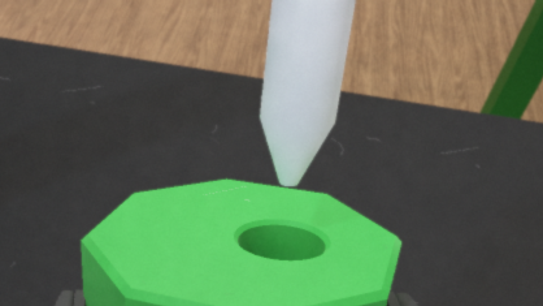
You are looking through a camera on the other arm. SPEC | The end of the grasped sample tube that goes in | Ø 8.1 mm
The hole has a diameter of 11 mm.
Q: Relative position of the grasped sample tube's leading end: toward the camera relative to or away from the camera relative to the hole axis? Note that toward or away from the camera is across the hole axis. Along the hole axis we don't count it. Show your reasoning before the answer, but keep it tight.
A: Leading end at (288, 183), hole at (281, 238)
Gap along the axis ≈ 8.5 mm
Pushed straight in, it lands at (279, 250)
Its miss has a component of 12.0 px toward the camera
Scale that way ≈ 3.47 px/mm
Offset = 12.0 / 3.47 = 3.5 mm
Answer: Toward
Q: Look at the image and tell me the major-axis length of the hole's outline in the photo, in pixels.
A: 88 px
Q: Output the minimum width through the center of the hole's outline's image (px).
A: 37 px
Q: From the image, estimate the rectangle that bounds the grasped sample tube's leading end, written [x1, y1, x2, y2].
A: [279, 180, 297, 186]
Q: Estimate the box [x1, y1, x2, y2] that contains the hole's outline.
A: [238, 221, 326, 258]
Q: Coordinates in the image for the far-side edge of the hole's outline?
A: (284, 221)
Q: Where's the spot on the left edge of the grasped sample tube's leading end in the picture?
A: (279, 182)
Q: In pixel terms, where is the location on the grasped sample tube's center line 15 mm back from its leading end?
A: (307, 42)
